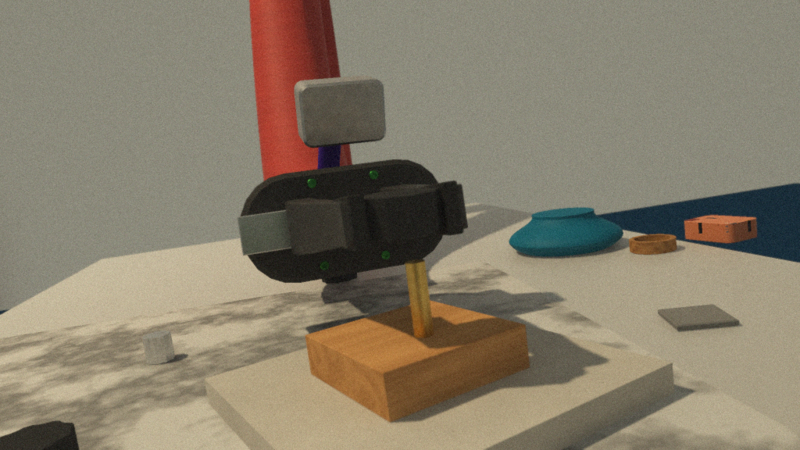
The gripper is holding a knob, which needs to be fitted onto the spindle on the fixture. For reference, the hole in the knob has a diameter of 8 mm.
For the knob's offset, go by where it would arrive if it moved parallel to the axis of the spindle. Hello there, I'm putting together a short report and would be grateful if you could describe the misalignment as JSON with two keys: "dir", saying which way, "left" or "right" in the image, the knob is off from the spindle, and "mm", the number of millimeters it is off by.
{"dir": "left", "mm": 2.9}
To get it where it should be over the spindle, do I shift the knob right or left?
right
